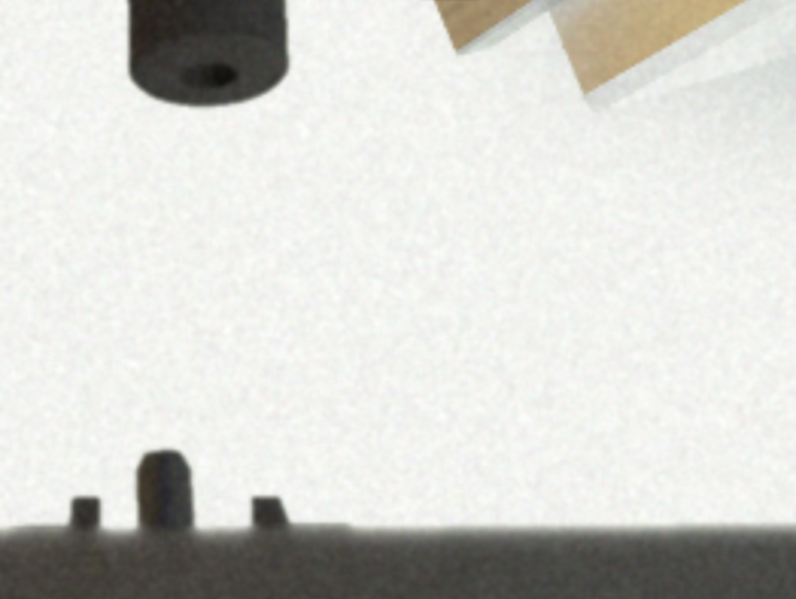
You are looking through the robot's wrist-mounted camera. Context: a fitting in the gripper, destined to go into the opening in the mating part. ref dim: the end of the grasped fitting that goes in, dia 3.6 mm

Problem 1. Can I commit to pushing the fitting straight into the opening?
Not yet. Move the fitting 3.6 mm right. Then push it straight in.
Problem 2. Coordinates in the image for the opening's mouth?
(209, 76)
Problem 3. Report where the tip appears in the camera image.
(162, 453)
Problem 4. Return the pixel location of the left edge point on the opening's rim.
(179, 77)
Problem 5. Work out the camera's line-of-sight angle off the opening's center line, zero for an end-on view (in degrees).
65°
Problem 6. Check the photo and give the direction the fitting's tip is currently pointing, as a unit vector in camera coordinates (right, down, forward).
[-0.05, -0.97, 0.22]
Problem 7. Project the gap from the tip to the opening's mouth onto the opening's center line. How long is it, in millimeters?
25.4 mm
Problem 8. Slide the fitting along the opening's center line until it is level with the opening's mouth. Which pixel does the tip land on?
(153, 76)
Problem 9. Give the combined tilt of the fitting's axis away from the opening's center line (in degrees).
3°
